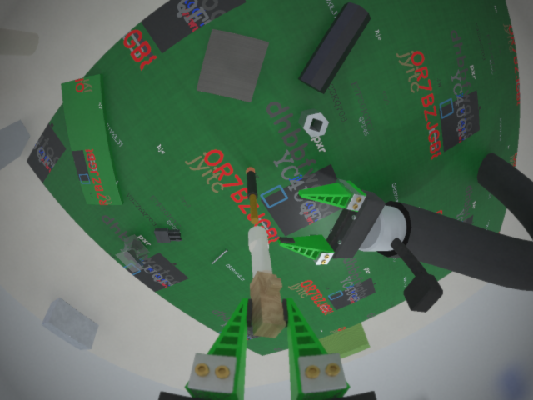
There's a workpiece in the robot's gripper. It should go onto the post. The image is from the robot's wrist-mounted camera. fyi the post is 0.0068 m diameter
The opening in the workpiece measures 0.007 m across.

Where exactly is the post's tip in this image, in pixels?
(254, 221)
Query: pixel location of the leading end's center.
(257, 233)
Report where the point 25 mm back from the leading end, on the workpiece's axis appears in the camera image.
(259, 252)
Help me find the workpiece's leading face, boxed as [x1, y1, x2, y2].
[248, 225, 266, 240]
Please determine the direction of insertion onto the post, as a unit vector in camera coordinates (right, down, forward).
[-0.10, -0.54, 0.84]
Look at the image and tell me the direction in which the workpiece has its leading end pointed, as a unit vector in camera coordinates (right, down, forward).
[-0.10, -0.45, 0.89]
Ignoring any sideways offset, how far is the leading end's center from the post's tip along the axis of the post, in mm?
18.0 mm
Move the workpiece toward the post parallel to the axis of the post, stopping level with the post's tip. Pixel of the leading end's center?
(256, 220)
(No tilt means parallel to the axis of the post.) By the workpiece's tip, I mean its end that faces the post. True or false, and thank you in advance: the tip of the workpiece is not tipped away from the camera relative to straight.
False
